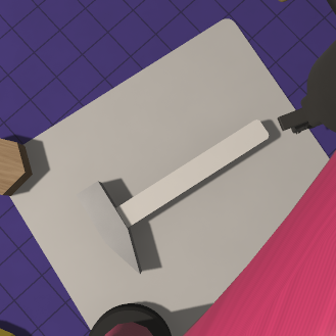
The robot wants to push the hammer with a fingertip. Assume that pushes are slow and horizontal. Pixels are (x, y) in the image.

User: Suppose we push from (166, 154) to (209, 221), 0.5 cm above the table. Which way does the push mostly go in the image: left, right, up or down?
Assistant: down

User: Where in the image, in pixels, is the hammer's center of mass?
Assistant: (118, 216)

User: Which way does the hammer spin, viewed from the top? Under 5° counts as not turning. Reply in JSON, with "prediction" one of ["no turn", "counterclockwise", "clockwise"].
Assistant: {"prediction": "clockwise"}
